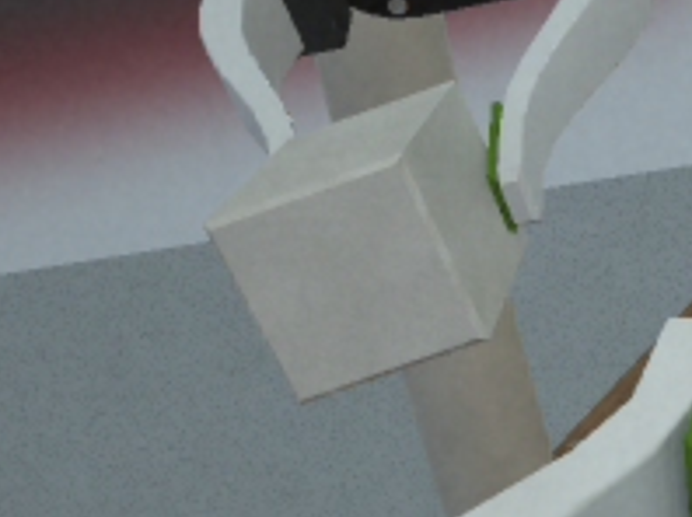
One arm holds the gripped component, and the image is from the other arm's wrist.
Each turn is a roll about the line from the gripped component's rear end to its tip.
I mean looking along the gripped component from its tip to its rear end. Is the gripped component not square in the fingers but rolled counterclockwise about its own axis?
Yes

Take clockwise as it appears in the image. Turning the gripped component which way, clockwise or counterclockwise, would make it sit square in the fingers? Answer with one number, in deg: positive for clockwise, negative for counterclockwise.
7.8
